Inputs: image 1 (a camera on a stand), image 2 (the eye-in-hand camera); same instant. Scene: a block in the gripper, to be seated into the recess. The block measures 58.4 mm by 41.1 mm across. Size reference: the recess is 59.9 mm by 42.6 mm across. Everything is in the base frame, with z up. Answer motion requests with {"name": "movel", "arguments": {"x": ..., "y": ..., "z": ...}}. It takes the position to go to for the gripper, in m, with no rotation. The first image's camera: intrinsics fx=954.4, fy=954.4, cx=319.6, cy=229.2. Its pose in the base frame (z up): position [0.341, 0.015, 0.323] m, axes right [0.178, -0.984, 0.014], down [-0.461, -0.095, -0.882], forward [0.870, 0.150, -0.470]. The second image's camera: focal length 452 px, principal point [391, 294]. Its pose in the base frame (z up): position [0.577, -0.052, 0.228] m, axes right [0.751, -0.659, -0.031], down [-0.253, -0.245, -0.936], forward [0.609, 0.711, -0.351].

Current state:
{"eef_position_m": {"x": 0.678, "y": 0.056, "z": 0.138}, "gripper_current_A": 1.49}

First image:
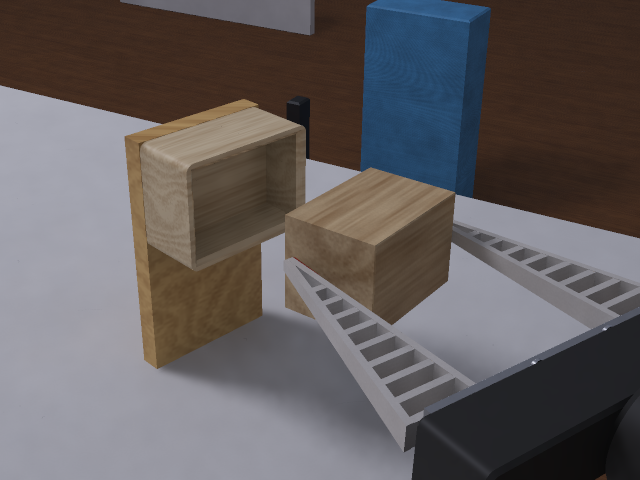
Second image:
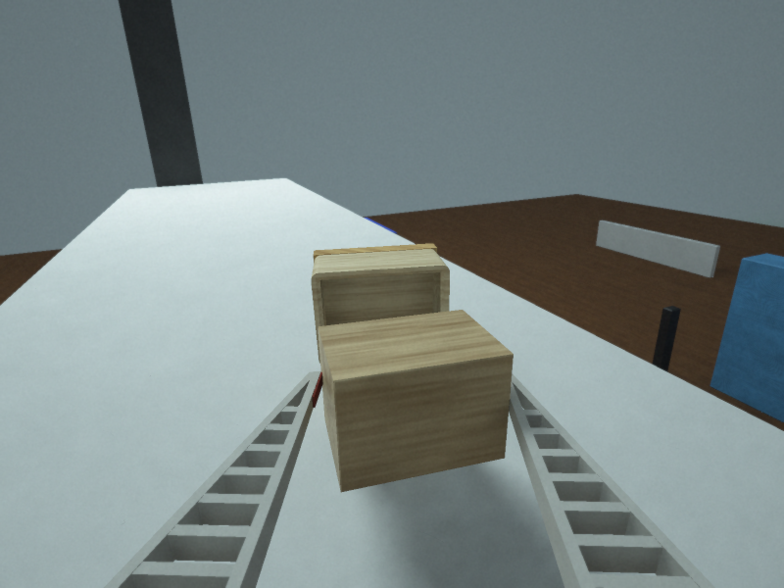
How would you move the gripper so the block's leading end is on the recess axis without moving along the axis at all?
{"name": "movel", "arguments": {"x": 0.678, "y": 0.056, "z": 0.138}}
